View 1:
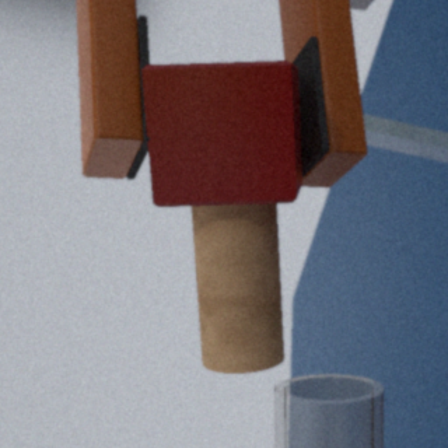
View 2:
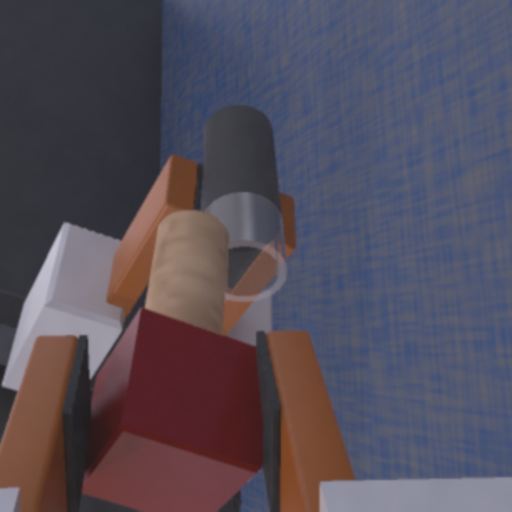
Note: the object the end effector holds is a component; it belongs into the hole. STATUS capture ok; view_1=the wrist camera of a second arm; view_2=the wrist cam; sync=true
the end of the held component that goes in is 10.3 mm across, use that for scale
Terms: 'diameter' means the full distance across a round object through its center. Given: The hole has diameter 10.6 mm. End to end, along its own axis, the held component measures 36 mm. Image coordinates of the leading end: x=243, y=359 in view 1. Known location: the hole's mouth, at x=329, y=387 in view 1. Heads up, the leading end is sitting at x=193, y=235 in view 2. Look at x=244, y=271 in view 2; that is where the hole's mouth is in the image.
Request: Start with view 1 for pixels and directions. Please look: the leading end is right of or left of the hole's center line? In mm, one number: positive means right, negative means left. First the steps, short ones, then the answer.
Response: Leading end at x=243, y=359, hole at x=329, y=387
Gap along the axis ≈ 2.1 mm
Pushed straight in, it lands at x=243, y=376
Its miss has a component of 85.0 px left
Scale that way ≈ 8.21 px/mm
Offset = 85.0 / 8.21 = 10.4 mm
Final answer: -10.4
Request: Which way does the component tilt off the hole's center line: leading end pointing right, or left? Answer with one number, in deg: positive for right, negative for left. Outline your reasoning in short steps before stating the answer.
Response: Leading end at x=243, y=359
30 mm back along its center line: x=229, y=116
If it were straight, that would be at x=240, y=116
The difference has a component of 9.6 px left
At about 8.46 px/mm, that's 9.6 / 8.46 = 1.1 mm
Its tail end leans asin(1.1 / 30) = 2° that way, so its leading end points right
Final answer: 2
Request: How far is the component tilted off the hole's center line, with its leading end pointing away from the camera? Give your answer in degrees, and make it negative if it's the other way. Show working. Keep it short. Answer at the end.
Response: If it were straight, the component would be seen about 77° from end-on
It's seen about 72° from end-on
Its tail end leans 77 - 72 = 5° toward the camera, so its leading end points away from the camera
Final answer: 5
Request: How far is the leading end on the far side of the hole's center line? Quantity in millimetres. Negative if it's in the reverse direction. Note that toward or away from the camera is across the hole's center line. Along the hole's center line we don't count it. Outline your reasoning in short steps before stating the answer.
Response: View 1: leading end at x=243, y=359, hole at x=329, y=387
View 2: leading end at x=193, y=235, hole at x=244, y=271
Let g be the gap along the axis, d the offset away from view 1's camera, and s the offset to the right in view 1
s ≈ -10.4 mm
In view 1 it looks 3.5 mm out along the axis: 0.97 g + 0.26 d + 0.01 s = 3.5
In view 2 it looks -5.3 mm out along the axis: 0.72 g - 0.64 d + 0.28 s = -5.3
Solving: g = 2.1 mm, d = 6.1 mm
Final answer: 6.1
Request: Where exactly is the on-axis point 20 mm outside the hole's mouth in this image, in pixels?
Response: x=328, y=219
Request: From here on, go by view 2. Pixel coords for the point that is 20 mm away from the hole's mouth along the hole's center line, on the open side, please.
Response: x=249, y=384
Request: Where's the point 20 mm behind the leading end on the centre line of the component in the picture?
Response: x=178, y=356
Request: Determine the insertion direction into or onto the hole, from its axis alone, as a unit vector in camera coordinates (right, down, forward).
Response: [0.03, -0.54, 0.84]
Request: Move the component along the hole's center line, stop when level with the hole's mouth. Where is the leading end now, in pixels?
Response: x=193, y=225
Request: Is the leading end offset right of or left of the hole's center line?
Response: left
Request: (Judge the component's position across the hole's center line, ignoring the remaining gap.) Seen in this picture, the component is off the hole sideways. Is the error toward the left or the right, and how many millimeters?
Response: Toward the left, 7.5 mm
